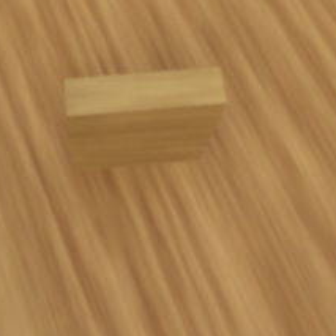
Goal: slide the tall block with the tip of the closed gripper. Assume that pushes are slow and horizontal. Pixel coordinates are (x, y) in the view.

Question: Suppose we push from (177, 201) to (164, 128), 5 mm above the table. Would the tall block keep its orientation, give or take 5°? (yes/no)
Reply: no

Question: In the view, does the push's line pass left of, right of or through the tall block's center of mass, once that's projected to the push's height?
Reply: Right of it

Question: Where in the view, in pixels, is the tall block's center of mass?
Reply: (139, 124)

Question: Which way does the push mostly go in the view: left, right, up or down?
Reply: up
